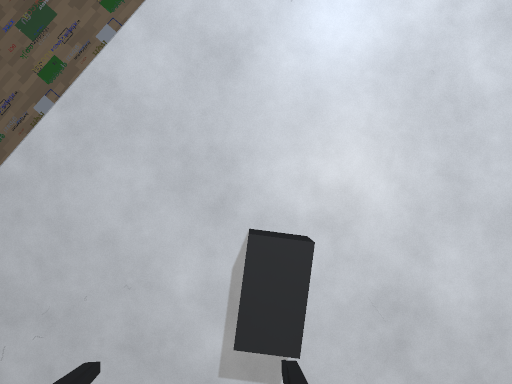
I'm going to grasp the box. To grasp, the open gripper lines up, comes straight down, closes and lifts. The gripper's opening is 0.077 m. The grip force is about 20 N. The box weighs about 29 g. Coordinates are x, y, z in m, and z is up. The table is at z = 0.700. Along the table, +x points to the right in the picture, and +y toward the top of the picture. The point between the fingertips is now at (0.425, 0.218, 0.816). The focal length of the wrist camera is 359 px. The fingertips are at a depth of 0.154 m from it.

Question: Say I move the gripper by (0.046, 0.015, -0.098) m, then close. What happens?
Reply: It's held firmly, and lifts cleanly.
